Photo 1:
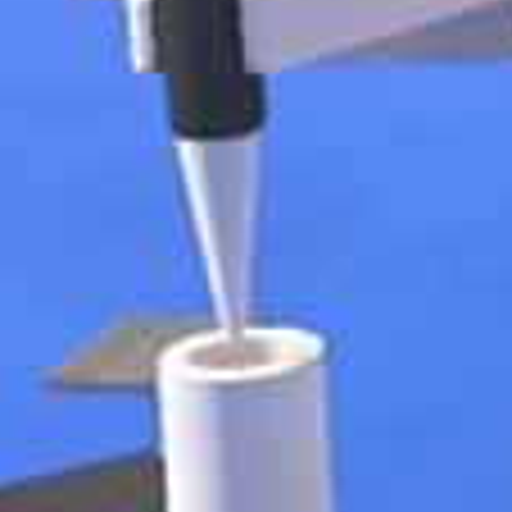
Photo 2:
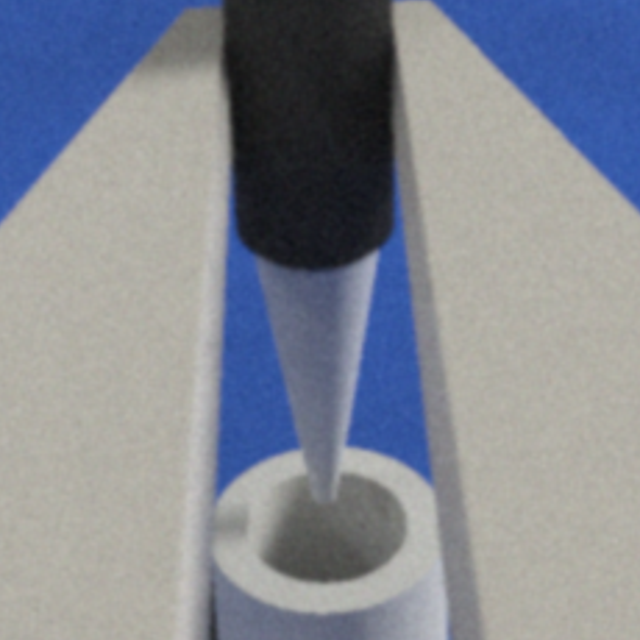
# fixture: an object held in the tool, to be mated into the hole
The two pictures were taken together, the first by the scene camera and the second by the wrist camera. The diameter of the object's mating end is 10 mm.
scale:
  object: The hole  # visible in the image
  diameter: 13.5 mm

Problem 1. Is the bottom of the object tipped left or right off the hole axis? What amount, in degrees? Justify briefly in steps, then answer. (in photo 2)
Bottom at (324,495)
30 mm back along its center line: (313,191)
If it were straight, that would be at (309,190)
The difference has a component of 4.2 px right
At about 13.29 px/mm, that's 4.2 / 13.29 = 0.3 mm
Its tail end leans asin(0.3 / 30) = 1° that way, so its bottom points left
=> left, 1°

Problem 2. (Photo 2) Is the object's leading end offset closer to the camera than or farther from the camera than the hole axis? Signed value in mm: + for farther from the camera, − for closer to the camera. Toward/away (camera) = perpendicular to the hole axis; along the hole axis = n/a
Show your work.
Photo 2: bottom at (324,495), hole at (327,524)
Photo 1: bottom at (235,344), hole at (240,353)
Let g be the gap along the axis, d the offset away from photo 2's camera, and s the offset to the right in photo 2
s ≈ -0.1 mm
In photo 2 it looks 2.4 mm out along the axis: 0.73 g + 0.68 d = 2.4
In photo 1 it looks 1.1 mm out along the axis: 0.96 g - 0.27 d + 0.11 s = 1.1
Solving: g = 1.7 mm, d = 1.8 mm
=> 1.8

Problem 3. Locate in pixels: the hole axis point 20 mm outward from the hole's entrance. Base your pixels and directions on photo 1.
(229,192)

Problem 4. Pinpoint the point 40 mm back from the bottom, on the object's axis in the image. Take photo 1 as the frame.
(209,19)

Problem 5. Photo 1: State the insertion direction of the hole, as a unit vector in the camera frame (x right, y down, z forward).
[0.06, 0.99, 0.09]

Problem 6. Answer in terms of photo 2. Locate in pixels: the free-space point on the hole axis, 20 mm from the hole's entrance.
(318,330)

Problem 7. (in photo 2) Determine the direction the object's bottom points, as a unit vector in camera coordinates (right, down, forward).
[0.03, 0.87, 0.48]

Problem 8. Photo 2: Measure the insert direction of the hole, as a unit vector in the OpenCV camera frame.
[0.04, 0.88, 0.48]

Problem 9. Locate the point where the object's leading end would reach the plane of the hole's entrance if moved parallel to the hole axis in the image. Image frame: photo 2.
(325,510)

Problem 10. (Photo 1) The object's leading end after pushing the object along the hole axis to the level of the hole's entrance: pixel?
(236,357)
